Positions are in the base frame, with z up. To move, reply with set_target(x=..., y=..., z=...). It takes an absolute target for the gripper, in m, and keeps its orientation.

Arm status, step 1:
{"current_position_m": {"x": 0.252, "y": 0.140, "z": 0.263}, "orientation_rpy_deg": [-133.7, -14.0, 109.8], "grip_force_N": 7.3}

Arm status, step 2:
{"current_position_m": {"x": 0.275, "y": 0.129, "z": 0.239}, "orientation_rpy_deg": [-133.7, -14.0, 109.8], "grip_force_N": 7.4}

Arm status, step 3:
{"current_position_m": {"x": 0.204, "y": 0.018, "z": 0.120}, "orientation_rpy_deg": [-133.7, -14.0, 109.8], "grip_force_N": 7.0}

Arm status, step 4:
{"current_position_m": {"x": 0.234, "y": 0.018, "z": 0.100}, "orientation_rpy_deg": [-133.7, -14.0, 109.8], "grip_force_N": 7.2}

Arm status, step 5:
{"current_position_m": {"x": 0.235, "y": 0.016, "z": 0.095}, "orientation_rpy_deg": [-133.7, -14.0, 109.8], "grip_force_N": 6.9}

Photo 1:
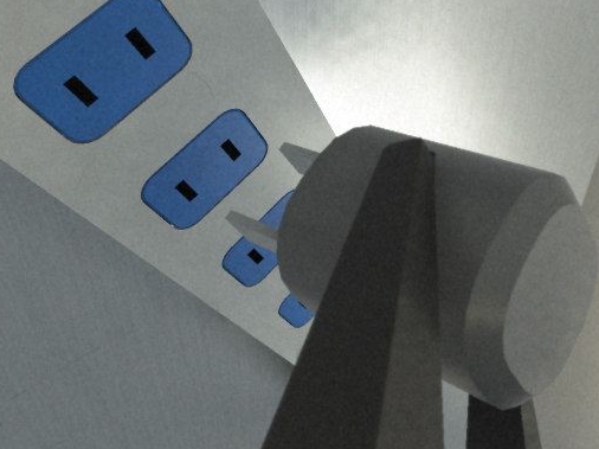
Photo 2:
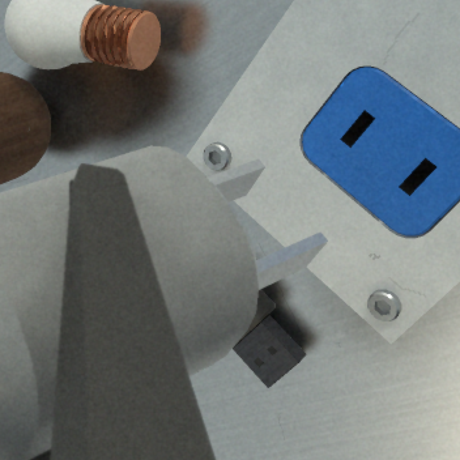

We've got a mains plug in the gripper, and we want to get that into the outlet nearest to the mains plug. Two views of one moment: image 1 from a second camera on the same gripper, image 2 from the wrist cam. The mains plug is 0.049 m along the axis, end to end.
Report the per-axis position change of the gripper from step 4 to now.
{"x": 0.001, "y": -0.002, "z": -0.005}
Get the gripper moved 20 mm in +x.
set_target(x=0.255, y=0.016, z=0.095)
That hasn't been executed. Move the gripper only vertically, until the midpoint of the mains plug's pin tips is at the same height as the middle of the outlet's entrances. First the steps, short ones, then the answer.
Now at {"x": 0.235, "y": 0.016, "z": 0.095}
Move by {"x": 0.000, "y": 0.000, "z": -0.041}
x: 0.235 + 0.000 = 0.235
y: 0.016 + 0.000 = 0.016
z: 0.095 - 0.041 = 0.054
Final answer: set_target(x=0.235, y=0.016, z=0.054)
